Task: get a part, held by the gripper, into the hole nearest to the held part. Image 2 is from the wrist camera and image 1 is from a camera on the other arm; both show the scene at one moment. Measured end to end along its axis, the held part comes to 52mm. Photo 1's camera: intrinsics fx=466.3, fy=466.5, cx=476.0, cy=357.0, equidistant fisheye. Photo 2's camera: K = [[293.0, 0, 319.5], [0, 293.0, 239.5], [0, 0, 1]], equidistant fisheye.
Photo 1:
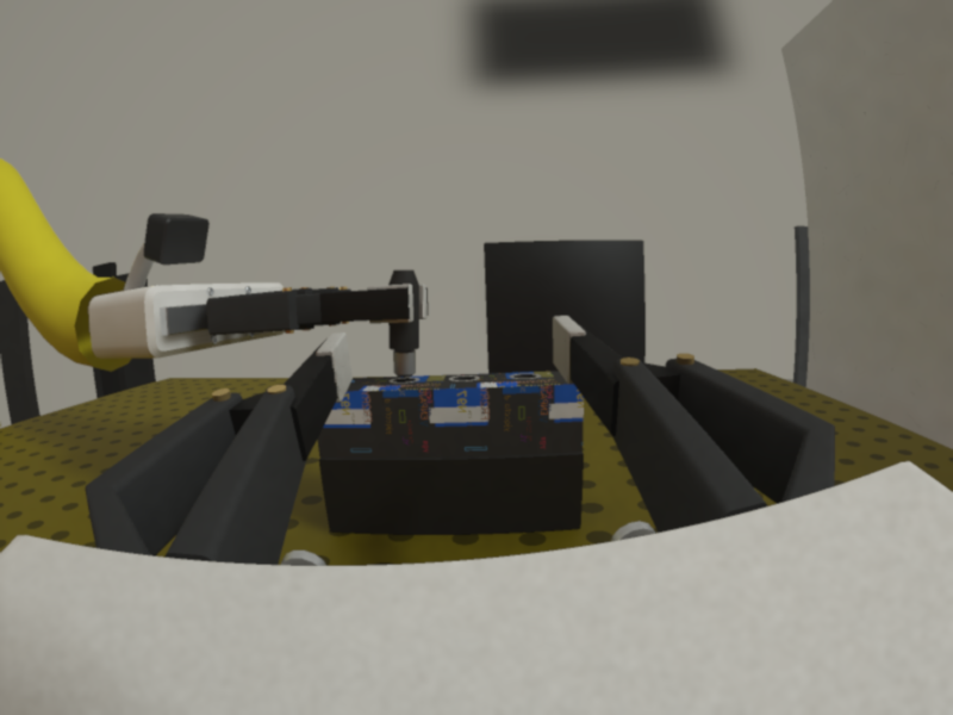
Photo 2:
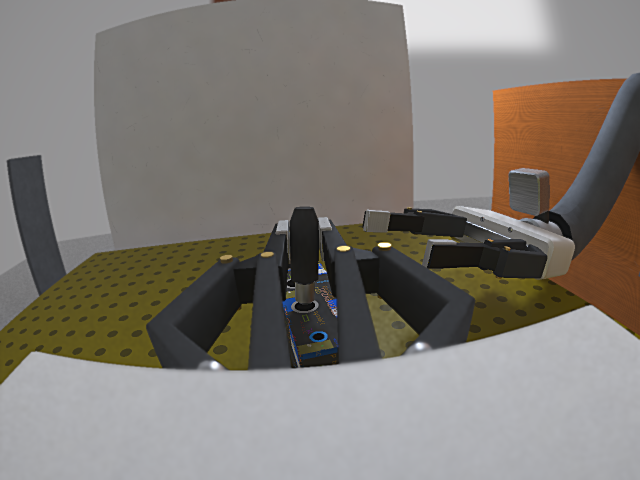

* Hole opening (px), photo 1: (404, 380)
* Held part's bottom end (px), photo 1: (404, 375)
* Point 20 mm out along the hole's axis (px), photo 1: (402, 340)
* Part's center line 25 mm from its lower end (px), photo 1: (403, 325)
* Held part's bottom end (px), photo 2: (305, 301)
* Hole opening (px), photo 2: (304, 305)
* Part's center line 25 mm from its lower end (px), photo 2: (304, 258)
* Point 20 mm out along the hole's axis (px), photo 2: (301, 273)
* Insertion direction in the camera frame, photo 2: [0.06, 0.95, 0.32]
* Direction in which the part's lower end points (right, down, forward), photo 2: [0.00, 0.97, 0.25]
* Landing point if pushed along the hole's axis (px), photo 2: (305, 305)
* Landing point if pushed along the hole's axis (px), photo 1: (405, 380)

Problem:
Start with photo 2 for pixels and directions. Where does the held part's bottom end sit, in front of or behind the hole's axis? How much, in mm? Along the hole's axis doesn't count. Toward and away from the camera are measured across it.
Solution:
0.5 mm behind

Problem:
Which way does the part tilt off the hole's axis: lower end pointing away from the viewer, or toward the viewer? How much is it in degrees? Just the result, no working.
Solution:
3.8 deg toward

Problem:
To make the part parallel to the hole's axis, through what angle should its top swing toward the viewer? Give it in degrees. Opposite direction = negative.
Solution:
3.8

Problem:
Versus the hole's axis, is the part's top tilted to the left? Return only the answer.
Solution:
No

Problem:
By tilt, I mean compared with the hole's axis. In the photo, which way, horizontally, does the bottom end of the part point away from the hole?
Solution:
Left
